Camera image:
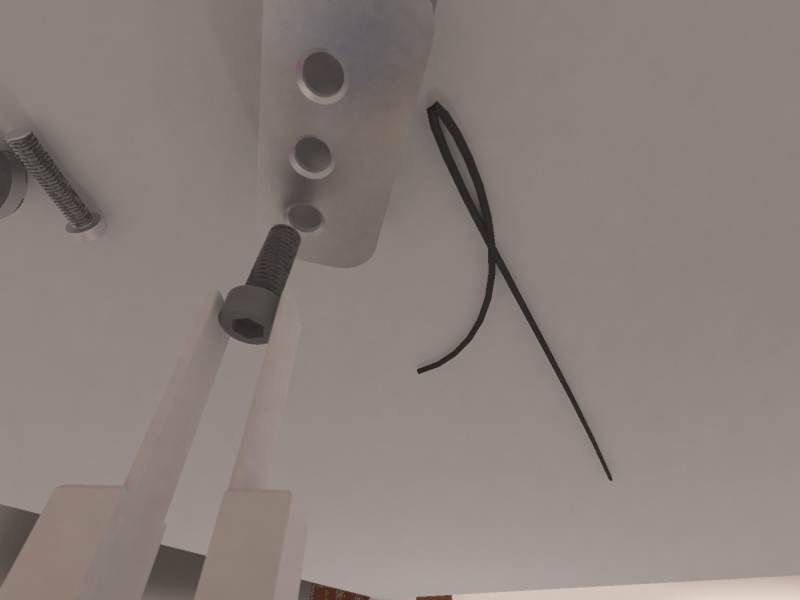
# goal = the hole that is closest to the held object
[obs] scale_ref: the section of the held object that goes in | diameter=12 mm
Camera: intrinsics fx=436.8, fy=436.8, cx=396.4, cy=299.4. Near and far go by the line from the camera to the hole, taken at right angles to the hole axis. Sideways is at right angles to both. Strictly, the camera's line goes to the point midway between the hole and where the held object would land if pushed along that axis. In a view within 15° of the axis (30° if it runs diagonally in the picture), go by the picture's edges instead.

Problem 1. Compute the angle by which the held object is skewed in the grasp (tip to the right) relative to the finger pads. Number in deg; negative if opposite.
+4

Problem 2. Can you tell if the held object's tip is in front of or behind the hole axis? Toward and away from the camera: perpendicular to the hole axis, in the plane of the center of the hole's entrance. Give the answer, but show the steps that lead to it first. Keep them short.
Tip at [285, 235], hole at [304, 221]
Gap along the axis ≈ 9.1 mm
Pushed straight in, it lands at [290, 221]
Its miss has a component of 5.4 px away from the viewer
Scale that way ≈ 2.14 px/mm
Offset = 5.4 / 2.14 = 2.5 mm
So: Behind

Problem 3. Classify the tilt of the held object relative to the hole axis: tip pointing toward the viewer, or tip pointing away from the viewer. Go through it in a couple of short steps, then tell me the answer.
If it were straight, the held object would be seen about 38° from end-on
It's seen about 44° from end-on
Its tail end leans 44 - 38 = 6° away from the viewer, so its tip points toward the viewer
So: Toward

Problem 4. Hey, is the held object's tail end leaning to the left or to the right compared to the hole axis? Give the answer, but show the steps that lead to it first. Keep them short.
Tip at [285, 235]
30 mm back along its center line: [261, 296]
If it were straight, that would be at [266, 291]
The difference has a component of 3.8 px to the left
At about 3.29 px/mm, that's 3.8 / 3.29 = 1.2 mm
Its tail end leans asin(1.2 / 30) = 2° that way, so its tip points to the right
So: Left

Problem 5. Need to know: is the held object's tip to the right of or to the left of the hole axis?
Left

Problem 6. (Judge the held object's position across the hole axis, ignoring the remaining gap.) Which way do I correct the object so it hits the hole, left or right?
right
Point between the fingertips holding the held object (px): [257, 308]
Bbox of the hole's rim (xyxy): [287, 206, 320, 234]
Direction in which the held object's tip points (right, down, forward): [0.09, -0.74, 0.67]
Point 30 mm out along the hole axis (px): [288, 272]
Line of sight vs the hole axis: 36°
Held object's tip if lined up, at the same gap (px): [299, 235]
